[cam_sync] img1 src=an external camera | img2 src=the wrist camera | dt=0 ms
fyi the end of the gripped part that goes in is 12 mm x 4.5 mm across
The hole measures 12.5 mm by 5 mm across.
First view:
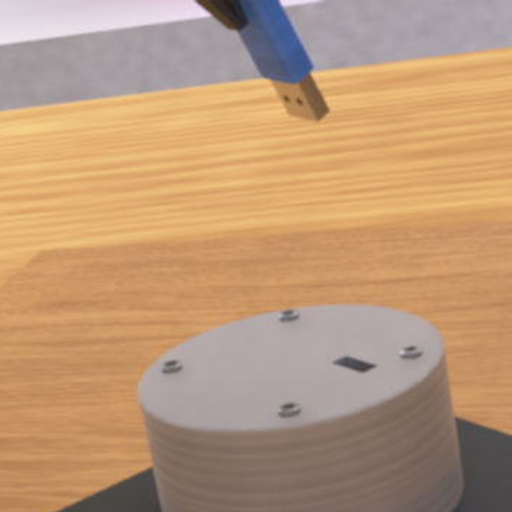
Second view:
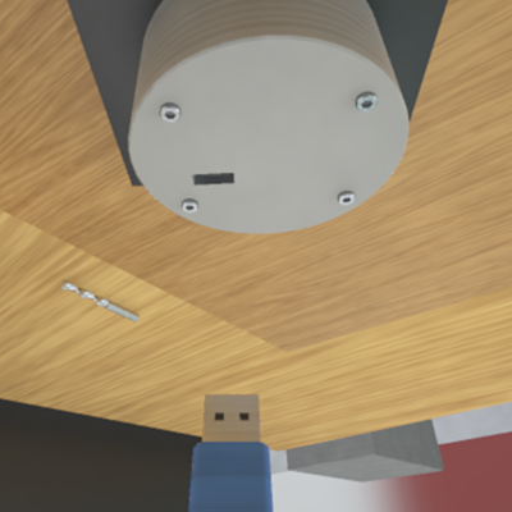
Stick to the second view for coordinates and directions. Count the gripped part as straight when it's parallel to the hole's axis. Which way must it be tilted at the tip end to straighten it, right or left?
left

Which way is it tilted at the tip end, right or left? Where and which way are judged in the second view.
right

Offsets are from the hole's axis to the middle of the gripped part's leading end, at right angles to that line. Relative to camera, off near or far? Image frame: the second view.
Far

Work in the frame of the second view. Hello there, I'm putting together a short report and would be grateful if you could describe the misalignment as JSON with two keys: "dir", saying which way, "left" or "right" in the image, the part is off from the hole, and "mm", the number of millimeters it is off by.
{"dir": "right", "mm": 4.5}

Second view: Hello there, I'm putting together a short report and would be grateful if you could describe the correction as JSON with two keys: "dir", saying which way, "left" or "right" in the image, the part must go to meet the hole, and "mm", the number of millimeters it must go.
{"dir": "left", "mm": 4.5}

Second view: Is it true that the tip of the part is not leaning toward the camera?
Yes

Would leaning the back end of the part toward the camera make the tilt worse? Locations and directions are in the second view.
Yes

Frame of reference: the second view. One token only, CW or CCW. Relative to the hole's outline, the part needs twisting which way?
CCW

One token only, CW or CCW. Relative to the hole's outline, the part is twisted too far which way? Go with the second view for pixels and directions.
CW
